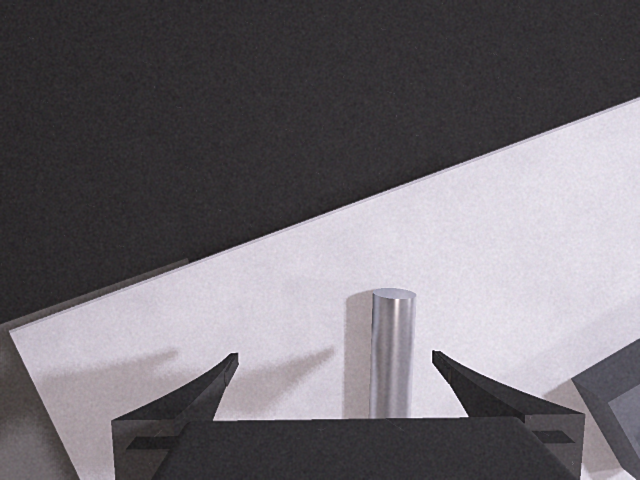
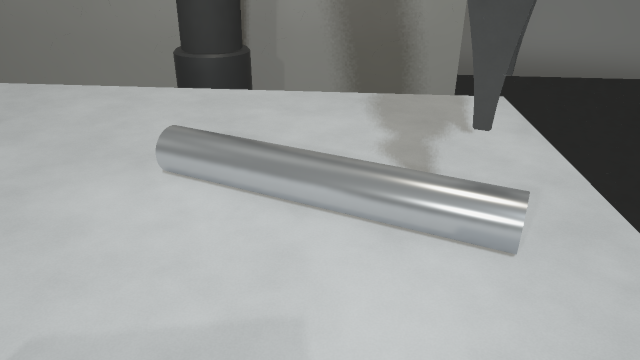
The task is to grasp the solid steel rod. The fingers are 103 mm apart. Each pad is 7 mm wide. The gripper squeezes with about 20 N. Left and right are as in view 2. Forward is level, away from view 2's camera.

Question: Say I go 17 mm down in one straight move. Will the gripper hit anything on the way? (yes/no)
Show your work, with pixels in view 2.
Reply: Path of the gripper's tip: [496, 96] to [490, 128]
Height above the table: 58 mm to 42 mm
Nothing is in the way.
Answer: no
